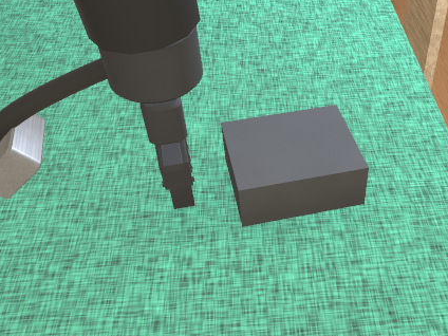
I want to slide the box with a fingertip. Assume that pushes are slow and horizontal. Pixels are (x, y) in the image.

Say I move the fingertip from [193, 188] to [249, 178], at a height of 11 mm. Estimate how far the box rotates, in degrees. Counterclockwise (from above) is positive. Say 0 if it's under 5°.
0
